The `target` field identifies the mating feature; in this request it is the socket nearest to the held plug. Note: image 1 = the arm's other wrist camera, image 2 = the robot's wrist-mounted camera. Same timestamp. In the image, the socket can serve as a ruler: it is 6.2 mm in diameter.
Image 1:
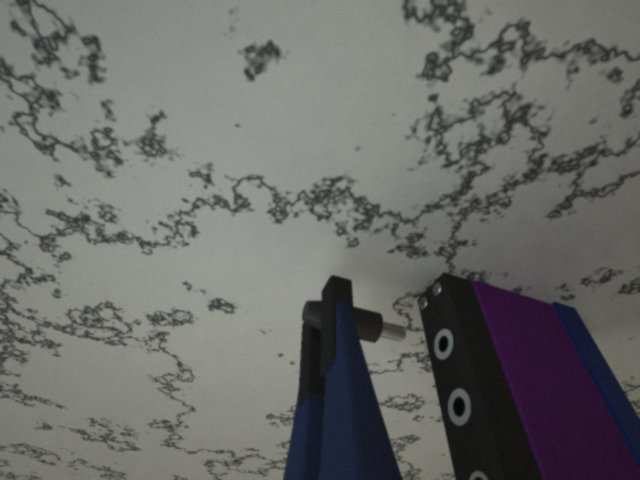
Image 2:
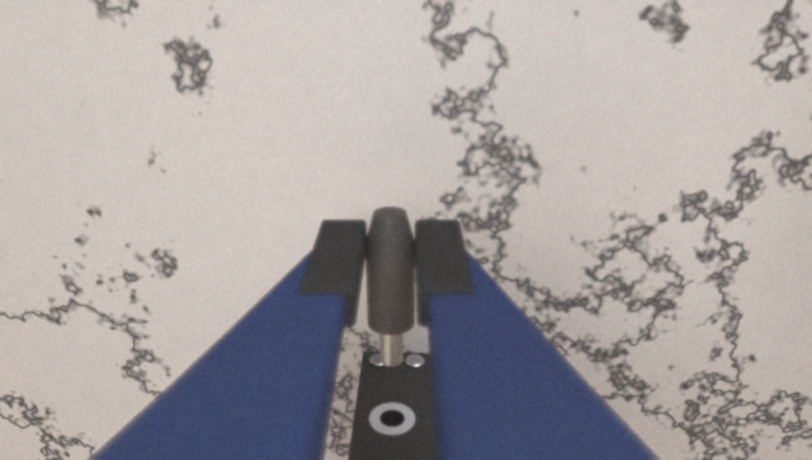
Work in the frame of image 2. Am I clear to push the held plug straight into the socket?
Yes. It's lined up and straight, so guide it straight in.
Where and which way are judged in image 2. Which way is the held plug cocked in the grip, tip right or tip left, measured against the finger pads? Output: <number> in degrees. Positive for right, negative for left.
0.0
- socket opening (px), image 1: [443, 343]
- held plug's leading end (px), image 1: [403, 334]
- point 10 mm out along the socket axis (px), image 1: [420, 337]
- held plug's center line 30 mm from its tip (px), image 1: [326, 315]
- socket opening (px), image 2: [392, 418]
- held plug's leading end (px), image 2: [391, 361]
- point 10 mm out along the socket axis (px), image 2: [392, 385]
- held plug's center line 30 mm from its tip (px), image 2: [390, 246]
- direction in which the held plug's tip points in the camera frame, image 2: [0.00, 0.92, 0.40]
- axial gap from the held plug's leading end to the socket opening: 17 mm
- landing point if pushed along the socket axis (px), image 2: [390, 418]
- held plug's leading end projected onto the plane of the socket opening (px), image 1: [442, 344]
